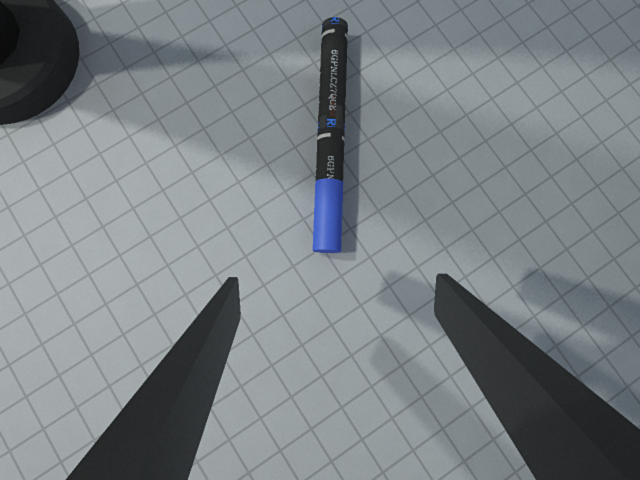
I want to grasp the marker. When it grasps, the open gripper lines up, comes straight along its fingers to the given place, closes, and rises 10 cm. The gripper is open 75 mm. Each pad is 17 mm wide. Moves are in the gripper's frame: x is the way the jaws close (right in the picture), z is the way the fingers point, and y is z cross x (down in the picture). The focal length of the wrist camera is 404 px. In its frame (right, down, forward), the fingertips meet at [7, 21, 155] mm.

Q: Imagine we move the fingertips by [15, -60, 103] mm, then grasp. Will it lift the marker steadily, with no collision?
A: Yes
